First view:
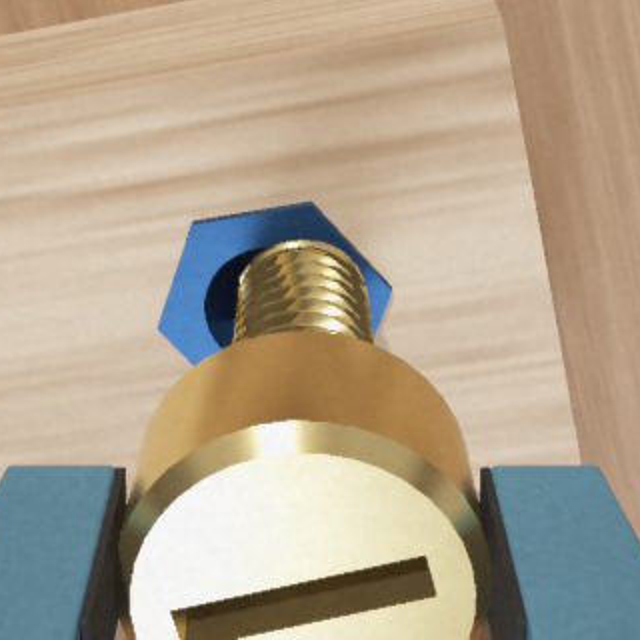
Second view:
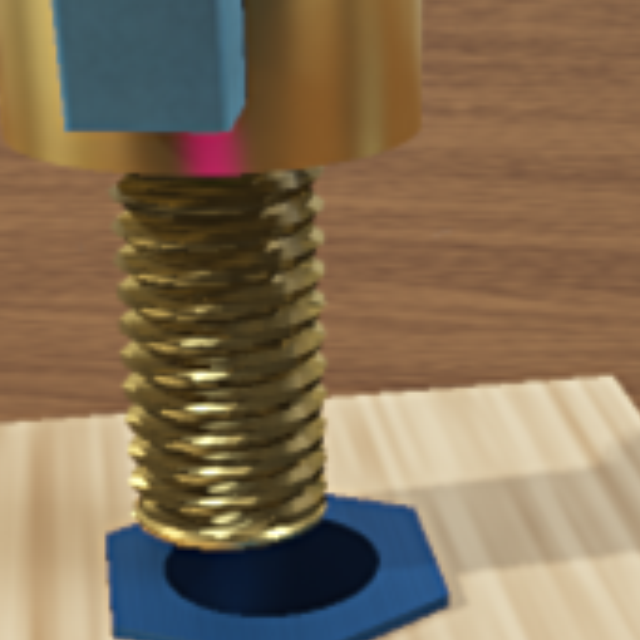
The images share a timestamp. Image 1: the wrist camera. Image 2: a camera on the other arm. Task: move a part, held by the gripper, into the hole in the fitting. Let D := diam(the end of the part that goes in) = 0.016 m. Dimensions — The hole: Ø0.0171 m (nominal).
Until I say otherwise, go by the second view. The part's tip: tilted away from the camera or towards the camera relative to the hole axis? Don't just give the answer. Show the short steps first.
Tip at (231, 512)
20 mm back along its center line: (220, 269)
If it were straight, that would be at (217, 274)
The difference has a component of 5.1 px away from the camera
At about 4.53 px/mm, that's 5.1 / 4.53 = 1.1 mm
Its rear end leans asin(1.1 / 20) = 3° that way, so its tip points towards the camera
=> towards
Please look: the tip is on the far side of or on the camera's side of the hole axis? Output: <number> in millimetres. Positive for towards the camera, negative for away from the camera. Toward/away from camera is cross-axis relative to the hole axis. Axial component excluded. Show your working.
The second view: tip at (231, 512), hole at (271, 562)
The first view: tip at (303, 296), hole at (273, 310)
Let g be the gap along the axis, d the offset away from the second view's camera, and s the offset to the right in the second view
s ≈ -3.0 mm
In the second view it looks 4.2 mm out along the axis: 0.88 g + 0.48 d + 0.01 s = 4.2
In the first view it looks 3.3 mm across the axis (right is positive): 0.96 d + 0.27 s = 3.3
Solving: g = 2.5 mm, d = 4.3 mm
=> -4.3
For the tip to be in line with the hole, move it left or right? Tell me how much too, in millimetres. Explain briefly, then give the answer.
Tip at (231, 512), hole at (271, 562)
Gap along the axis ≈ 2.5 mm
Pushed straight in, it lands at (232, 539)
Its miss has a component of 38.0 px left
Scale that way ≈ 12.55 px/mm
Offset = 38.0 / 12.55 = 3.0 mm
=> right, 3.0 mm
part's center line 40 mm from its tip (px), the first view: (303, 558)
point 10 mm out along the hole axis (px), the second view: (266, 447)
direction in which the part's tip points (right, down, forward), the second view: [0.01, 0.90, 0.43]
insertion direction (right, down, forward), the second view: [0.01, 0.88, 0.48]
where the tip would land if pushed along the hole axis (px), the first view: (304, 285)
